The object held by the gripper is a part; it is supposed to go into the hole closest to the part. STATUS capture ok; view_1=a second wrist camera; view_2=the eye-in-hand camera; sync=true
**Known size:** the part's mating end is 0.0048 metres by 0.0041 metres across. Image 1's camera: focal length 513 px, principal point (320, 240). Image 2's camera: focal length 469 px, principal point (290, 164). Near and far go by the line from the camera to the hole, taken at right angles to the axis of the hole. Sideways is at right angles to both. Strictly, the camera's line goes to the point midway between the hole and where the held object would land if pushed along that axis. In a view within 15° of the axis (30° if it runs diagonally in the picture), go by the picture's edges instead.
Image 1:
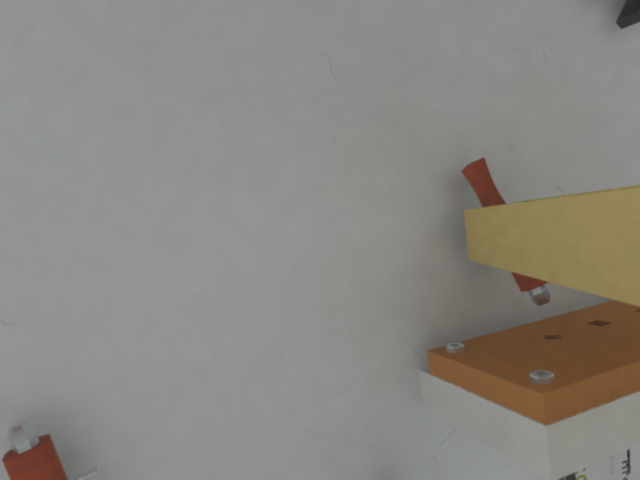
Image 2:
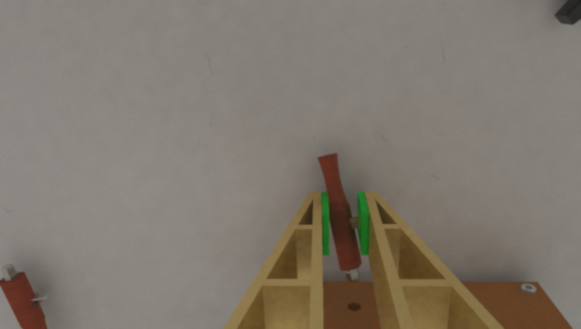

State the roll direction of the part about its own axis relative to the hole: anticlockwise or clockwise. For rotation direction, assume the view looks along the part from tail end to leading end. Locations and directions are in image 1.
Clockwise

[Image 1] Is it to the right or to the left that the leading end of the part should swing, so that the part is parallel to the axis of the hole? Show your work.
Leading end at (544, 303)
30 mm back along its center line: (493, 206)
If it were straight, that would be at (533, 194)
The difference has a component of 40.4 px to the left
At about 3.87 px/mm, that's 40.4 / 3.87 = 10.4 mm
Its tail end leans asin(10.4 / 30) = 20° that way, so its leading end points to the right
Answer: Left

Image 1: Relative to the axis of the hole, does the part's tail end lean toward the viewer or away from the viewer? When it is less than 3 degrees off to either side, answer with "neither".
Away

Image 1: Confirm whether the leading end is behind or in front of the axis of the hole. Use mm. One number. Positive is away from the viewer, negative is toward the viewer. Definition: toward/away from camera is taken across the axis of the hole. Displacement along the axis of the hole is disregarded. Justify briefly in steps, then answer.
Image 1: leading end at (544, 303), hole at (551, 337)
Image 2: leading end at (354, 280), hole at (354, 306)
Let g be the gap along the axis, d the offset away from image 1's camera, and s the offset to the right in image 1
s ≈ -1.1 mm
In image 1 it looks 9.1 mm out along the axis: 0.96 g + 0.28 d = 9.1
In image 2 it looks -0.1 mm across the axis (right is positive): 0.65 d + 0.76 s = -0.1
Solving: g = 9.1 mm, d = 1.1 mm
Answer: 1.1
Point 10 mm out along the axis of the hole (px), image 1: (548, 301)
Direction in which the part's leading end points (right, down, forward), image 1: [0.41, 0.90, -0.14]
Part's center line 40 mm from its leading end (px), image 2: (329, 164)
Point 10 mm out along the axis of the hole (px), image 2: (354, 281)
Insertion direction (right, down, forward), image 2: [0.03, 0.94, 0.34]
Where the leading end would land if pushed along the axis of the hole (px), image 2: (353, 303)
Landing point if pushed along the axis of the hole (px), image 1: (547, 335)

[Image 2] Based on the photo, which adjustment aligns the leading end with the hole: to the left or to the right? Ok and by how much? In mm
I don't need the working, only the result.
Right, 0.1 mm
